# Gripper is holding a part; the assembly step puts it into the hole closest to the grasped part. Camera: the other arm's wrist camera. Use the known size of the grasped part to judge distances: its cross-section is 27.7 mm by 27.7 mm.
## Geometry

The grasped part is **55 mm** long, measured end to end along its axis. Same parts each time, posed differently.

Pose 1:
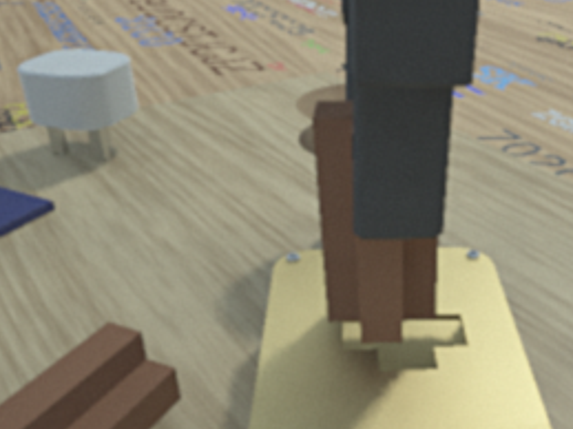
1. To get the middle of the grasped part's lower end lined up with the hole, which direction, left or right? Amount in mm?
Right, 6 mm

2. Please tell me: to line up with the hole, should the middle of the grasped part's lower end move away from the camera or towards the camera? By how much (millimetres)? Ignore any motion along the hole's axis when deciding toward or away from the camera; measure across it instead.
Towards, 4 mm

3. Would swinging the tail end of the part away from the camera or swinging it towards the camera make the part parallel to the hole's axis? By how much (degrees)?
Away, 2 degrees

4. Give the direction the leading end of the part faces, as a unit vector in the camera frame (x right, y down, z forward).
[0.00, 0.83, 0.55]

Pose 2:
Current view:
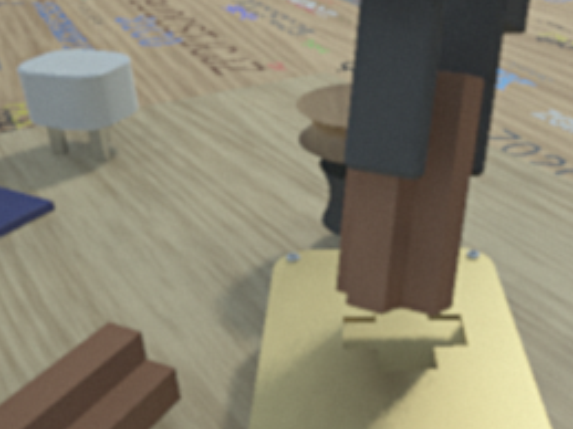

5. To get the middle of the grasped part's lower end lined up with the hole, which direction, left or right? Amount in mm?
Right, 3 mm

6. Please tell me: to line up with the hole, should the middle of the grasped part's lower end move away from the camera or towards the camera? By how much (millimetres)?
Away, 2 mm

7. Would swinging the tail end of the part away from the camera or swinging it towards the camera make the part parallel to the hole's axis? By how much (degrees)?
Towards, 19 degrees

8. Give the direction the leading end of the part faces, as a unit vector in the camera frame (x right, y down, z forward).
[-0.12, 0.97, 0.22]

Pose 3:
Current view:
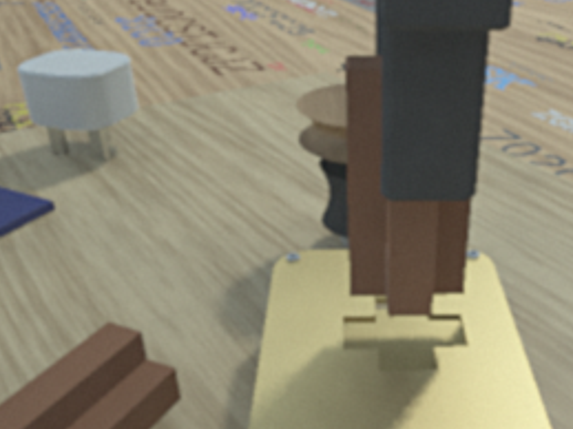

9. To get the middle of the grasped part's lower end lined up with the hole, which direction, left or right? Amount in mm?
0 mm

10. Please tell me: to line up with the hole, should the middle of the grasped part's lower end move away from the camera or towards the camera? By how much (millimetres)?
0 mm

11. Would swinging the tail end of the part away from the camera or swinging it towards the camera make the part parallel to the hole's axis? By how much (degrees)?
0 degrees

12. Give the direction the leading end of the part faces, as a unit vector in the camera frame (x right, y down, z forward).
[-0.02, 0.85, 0.53]

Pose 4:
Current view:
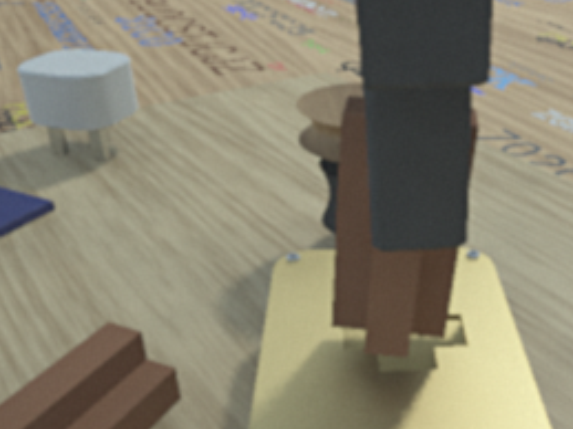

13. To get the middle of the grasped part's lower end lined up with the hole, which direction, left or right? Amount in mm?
Right, 4 mm

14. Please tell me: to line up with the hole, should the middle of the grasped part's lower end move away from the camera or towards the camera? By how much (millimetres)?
Away, 4 mm

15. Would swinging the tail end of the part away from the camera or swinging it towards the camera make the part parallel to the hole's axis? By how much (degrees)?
Away, 2 degrees

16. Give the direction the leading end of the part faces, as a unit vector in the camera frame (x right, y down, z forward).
[-0.10, 0.83, 0.55]

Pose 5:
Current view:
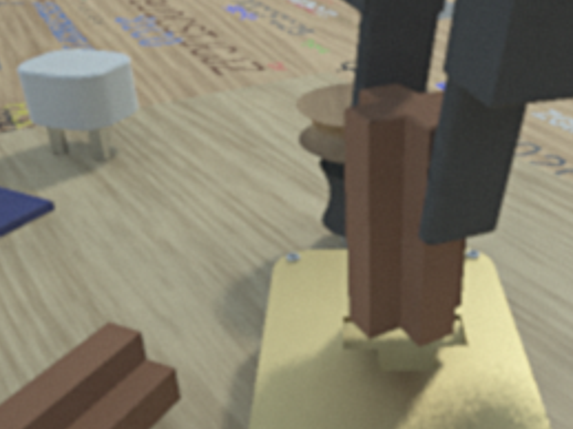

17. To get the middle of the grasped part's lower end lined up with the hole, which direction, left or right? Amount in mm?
0 mm

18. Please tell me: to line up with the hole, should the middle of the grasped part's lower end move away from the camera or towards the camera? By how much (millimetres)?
0 mm

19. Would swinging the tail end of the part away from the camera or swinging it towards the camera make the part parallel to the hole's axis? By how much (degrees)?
0 degrees

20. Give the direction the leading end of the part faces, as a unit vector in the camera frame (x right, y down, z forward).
[-0.02, 0.85, 0.53]

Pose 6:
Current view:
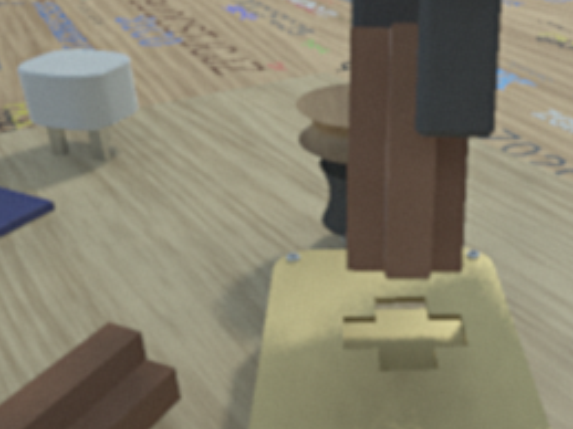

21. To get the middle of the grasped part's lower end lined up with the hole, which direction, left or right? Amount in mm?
Right, 1 mm

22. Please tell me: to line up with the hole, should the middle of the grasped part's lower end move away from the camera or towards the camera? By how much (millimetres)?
0 mm

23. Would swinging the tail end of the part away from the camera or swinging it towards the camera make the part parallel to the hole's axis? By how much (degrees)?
Towards, 21 degrees

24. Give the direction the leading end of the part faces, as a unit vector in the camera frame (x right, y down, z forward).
[-0.03, 0.98, 0.20]

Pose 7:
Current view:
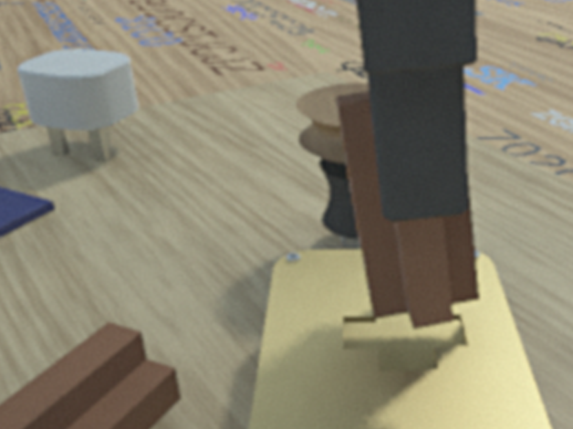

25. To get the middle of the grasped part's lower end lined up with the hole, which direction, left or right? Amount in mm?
Left, 5 mm

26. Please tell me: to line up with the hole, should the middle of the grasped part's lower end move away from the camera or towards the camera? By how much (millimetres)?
Towards, 6 mm

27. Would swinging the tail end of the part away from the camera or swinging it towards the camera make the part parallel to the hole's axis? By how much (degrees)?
Towards, 6 degrees

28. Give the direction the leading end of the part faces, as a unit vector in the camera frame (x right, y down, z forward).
[0.13, 0.90, 0.43]

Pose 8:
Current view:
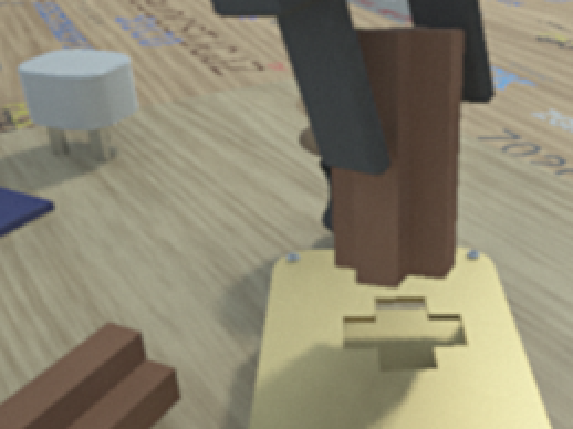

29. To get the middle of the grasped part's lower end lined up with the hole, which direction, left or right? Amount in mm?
Right, 3 mm

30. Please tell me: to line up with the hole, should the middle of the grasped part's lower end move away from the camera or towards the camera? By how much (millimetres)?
0 mm

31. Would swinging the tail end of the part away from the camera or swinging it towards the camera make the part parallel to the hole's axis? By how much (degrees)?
Towards, 11 degrees

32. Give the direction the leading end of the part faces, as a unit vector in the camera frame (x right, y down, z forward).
[0.00, 0.93, 0.36]
